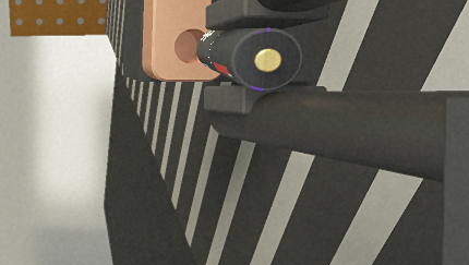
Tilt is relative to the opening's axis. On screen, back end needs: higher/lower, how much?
Higher, 3°

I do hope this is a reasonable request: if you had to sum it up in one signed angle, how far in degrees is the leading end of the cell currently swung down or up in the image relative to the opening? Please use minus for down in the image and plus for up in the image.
+3°

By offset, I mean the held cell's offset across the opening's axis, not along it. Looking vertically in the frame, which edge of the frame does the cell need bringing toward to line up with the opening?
The top edge

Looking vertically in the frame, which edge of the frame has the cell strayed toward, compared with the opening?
The bottom edge

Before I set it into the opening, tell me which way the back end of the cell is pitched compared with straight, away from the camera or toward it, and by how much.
Toward the camera by 12°

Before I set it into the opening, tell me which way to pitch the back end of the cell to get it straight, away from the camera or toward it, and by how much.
Away from the camera by 12°

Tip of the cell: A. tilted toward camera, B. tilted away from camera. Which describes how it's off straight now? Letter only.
B
